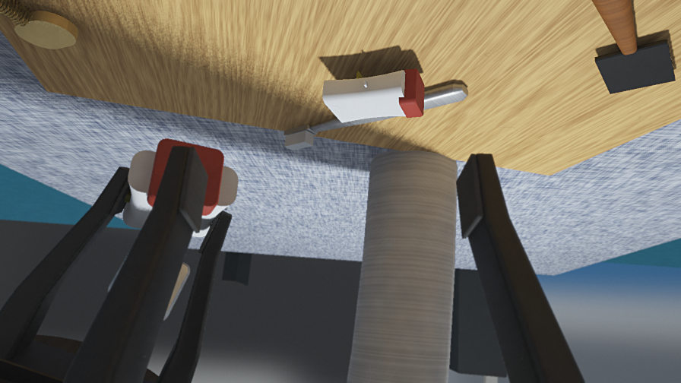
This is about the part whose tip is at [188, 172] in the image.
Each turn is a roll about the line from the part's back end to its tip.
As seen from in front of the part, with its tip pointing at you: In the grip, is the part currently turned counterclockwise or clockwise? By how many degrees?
17° counterclockwise
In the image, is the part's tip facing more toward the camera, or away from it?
toward
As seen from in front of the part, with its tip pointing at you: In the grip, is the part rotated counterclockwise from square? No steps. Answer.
yes
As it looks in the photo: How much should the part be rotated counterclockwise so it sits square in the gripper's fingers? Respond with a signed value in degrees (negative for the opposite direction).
-17
